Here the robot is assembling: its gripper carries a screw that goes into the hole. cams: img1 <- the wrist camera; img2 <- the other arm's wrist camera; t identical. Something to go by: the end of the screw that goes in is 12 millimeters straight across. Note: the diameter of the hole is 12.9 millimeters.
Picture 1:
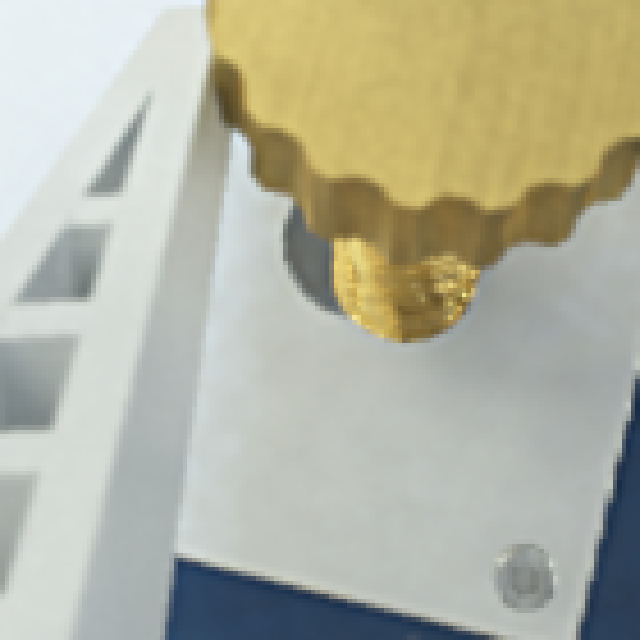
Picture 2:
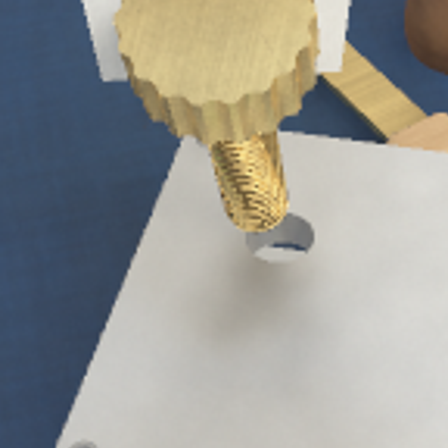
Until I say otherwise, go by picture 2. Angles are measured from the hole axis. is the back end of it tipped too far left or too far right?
left
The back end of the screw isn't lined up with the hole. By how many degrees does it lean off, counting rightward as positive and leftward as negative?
-3.4°
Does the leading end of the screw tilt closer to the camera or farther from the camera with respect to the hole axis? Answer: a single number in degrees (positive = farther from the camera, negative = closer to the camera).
19.7
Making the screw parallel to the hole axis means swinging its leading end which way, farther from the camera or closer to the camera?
Closer
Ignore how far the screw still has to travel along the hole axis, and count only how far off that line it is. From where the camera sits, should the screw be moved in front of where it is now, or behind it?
in front
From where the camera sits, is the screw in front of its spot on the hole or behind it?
behind
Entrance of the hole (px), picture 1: [358, 241]
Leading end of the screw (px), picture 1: [405, 275]
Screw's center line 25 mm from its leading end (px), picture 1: [421, 170]
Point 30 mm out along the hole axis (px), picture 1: [351, 255]
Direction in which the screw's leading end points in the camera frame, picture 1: [-0.02, 0.43, 0.90]
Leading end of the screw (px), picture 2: [256, 204]
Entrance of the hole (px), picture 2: [279, 237]
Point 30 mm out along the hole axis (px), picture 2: [271, 107]
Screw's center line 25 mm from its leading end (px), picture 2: [241, 135]
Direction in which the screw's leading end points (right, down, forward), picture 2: [0.04, 0.27, 0.96]
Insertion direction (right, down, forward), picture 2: [0.01, 0.58, 0.81]
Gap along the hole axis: 5.9 mm
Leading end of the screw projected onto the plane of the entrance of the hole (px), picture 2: [258, 228]
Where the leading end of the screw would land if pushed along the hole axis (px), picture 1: [404, 271]
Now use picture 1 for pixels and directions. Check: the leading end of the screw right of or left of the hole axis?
Right
